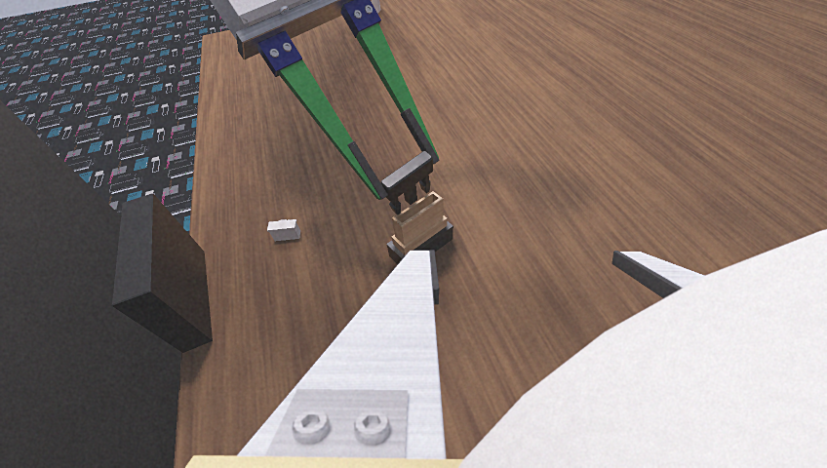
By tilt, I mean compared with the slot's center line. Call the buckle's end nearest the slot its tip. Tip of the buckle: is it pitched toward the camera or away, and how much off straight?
Away, 9°

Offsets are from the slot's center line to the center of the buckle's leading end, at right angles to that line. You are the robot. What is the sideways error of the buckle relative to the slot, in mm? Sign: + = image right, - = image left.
-4.1 mm

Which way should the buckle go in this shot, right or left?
It should go right.

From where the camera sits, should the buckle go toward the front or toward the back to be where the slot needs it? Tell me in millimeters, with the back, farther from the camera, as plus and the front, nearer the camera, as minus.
-5.9 mm

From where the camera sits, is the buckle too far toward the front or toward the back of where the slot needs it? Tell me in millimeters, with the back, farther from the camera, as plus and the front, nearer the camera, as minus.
+5.9 mm
